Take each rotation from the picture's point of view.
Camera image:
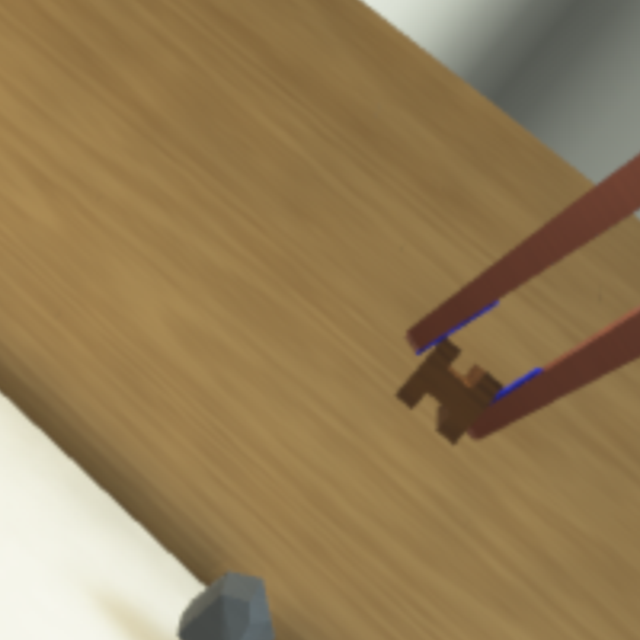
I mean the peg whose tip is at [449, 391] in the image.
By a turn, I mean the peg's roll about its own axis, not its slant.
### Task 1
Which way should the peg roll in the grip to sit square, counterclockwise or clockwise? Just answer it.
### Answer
clockwise
